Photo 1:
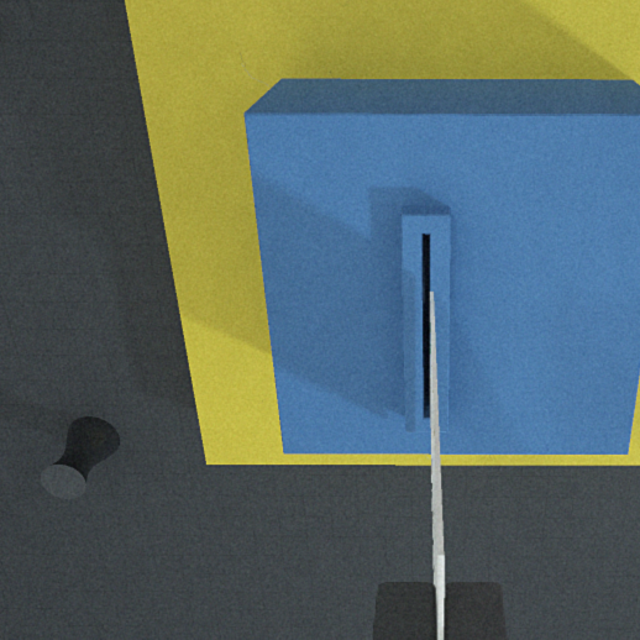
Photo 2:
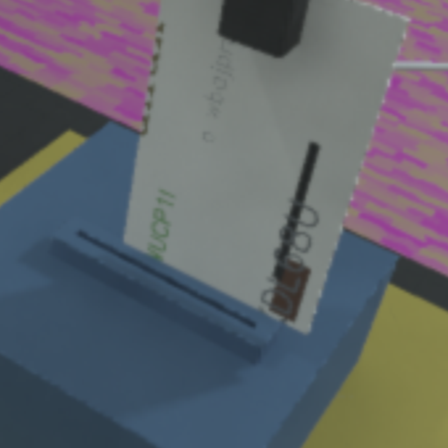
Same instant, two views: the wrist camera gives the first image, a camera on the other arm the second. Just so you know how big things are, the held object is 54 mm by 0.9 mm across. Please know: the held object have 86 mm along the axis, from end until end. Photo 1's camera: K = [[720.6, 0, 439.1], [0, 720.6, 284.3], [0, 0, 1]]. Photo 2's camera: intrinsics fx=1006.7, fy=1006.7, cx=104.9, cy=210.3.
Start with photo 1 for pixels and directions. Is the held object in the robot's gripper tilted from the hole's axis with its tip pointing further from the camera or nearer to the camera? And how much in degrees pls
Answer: Further, 0.7°

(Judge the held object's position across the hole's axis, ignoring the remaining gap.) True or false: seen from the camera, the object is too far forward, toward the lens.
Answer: False

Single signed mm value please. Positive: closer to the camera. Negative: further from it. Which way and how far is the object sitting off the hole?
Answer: -13

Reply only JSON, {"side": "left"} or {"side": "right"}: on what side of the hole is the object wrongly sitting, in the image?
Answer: {"side": "right"}

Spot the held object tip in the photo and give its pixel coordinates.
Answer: (432, 382)

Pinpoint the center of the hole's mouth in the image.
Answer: (426, 332)

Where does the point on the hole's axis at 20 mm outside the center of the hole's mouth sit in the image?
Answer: (424, 374)

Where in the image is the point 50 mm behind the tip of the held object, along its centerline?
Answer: (436, 519)

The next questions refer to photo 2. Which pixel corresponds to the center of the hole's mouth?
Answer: (163, 276)

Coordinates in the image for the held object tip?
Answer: (212, 285)

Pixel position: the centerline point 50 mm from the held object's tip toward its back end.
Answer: (250, 122)

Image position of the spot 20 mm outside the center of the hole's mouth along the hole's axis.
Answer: (174, 218)

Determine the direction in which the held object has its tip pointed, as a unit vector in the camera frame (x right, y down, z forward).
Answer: [-0.11, 0.79, 0.61]

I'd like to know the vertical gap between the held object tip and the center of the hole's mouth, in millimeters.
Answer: 4 mm

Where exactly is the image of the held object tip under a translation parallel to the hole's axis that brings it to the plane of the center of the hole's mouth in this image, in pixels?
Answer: (209, 296)

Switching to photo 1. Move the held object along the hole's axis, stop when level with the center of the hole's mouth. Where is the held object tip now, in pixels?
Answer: (432, 375)

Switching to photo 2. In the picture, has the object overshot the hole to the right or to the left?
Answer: It has overshot to the right.

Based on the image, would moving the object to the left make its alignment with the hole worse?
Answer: No
